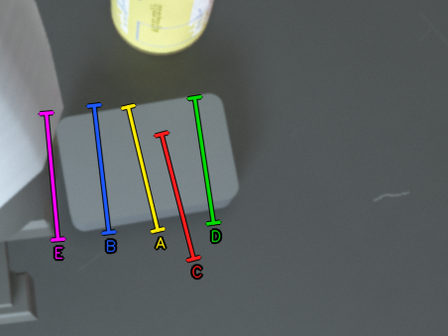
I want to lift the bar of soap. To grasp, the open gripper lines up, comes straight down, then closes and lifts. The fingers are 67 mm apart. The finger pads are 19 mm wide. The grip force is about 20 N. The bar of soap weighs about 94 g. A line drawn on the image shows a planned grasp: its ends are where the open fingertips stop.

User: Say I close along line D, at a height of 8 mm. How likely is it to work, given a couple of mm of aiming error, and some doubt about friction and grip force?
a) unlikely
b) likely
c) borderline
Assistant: b
